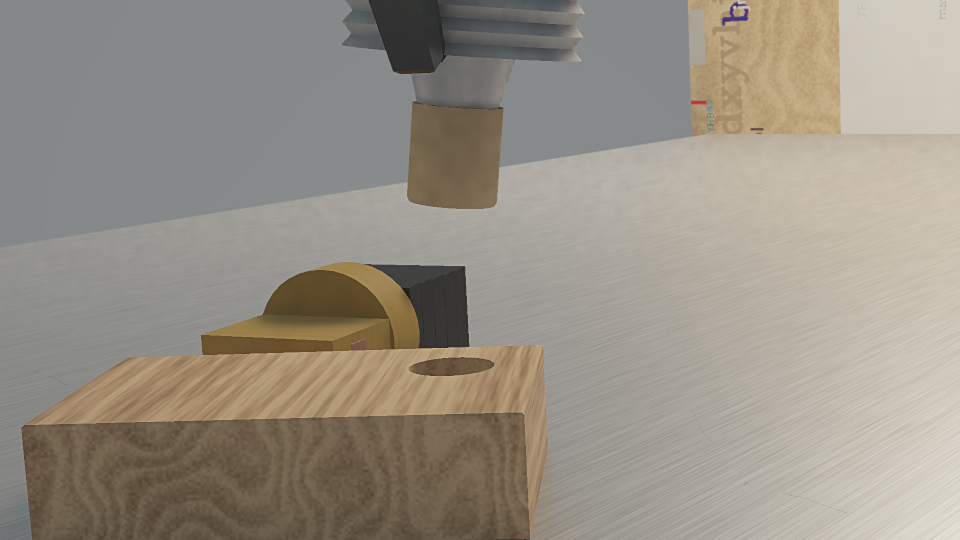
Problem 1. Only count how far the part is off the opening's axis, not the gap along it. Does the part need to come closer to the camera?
No.
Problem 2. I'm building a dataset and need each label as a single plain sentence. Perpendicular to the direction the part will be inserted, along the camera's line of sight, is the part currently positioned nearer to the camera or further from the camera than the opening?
It is positioned nearer to the camera.
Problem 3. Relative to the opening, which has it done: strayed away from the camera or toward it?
toward
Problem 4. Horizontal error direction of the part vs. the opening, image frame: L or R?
R
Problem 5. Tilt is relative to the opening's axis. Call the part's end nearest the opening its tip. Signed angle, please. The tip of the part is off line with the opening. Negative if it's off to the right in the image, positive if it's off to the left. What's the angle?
7°
